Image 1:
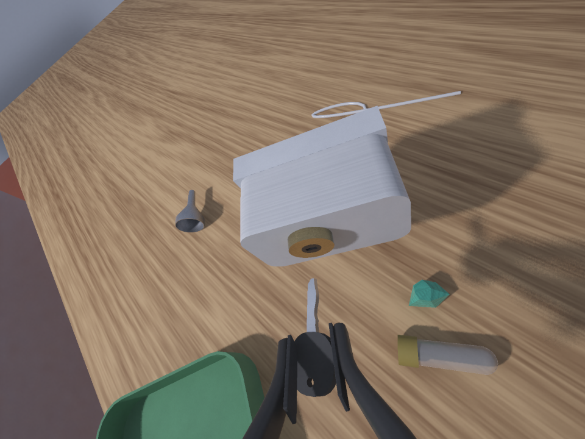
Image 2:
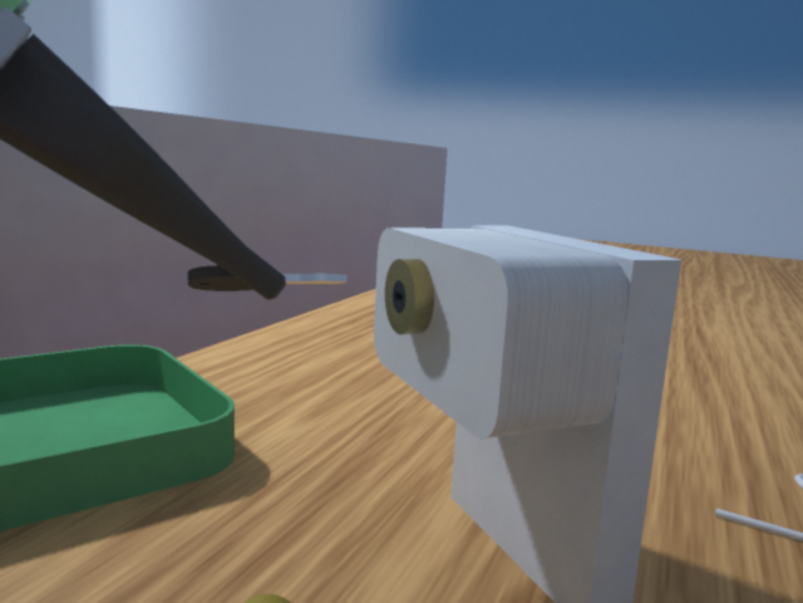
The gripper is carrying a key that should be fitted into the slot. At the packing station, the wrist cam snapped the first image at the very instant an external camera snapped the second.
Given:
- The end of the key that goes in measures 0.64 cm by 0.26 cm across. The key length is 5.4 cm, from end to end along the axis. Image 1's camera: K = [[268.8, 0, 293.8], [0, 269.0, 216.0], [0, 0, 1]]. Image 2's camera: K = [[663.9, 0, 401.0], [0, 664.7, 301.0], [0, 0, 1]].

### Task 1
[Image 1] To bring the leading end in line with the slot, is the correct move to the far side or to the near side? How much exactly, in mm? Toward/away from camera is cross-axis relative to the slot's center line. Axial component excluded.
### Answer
7.4 mm to the far side
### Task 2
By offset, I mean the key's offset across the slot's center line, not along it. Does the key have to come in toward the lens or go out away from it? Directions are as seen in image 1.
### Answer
out
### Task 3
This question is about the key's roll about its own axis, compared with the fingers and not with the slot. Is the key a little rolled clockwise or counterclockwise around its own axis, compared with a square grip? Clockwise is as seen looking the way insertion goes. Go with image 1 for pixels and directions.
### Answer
Counterclockwise
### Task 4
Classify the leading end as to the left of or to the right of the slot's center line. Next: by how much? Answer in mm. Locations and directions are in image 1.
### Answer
1.2 mm left
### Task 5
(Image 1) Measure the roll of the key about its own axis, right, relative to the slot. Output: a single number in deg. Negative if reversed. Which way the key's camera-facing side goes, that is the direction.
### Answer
-22
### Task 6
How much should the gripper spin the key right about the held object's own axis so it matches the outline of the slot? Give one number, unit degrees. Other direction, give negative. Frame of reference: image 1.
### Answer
+22
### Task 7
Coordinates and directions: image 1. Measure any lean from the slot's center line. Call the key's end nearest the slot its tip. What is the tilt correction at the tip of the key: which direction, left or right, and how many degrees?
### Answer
Left, 9°
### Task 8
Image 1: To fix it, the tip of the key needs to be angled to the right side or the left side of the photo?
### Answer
It needs to be angled to the left side.
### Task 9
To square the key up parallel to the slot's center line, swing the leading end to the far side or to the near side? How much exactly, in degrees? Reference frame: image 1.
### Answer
3° to the far side
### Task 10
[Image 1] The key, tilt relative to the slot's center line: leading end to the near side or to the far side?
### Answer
Near side
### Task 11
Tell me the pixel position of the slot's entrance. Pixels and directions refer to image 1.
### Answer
(311, 248)
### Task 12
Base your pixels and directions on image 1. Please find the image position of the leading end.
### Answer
(313, 279)
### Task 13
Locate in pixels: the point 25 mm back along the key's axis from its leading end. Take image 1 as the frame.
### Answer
(313, 328)
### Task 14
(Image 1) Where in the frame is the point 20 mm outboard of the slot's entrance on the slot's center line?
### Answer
(316, 280)
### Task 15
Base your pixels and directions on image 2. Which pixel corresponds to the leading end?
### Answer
(346, 278)
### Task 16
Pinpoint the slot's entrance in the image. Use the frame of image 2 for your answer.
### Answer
(399, 296)
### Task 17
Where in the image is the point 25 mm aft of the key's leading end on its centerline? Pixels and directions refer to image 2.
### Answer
(274, 278)
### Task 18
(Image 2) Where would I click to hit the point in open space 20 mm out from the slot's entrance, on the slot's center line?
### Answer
(348, 298)
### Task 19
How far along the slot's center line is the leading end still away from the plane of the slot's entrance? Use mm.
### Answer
21.3 mm
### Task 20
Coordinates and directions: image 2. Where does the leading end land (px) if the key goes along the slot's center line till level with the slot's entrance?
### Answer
(400, 277)
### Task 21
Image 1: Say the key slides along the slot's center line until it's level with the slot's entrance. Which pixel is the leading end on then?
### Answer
(308, 243)
